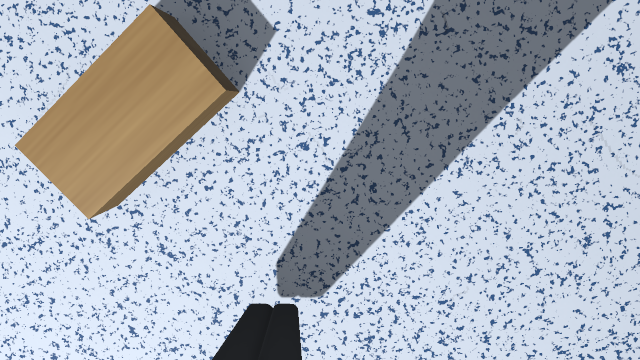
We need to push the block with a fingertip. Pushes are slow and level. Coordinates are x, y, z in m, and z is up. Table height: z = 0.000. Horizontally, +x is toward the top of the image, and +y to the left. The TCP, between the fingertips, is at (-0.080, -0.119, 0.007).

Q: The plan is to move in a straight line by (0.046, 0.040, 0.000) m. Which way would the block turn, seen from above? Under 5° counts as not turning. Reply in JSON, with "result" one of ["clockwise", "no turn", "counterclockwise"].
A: {"result": "clockwise"}

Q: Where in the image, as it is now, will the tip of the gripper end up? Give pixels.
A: (118, 159)
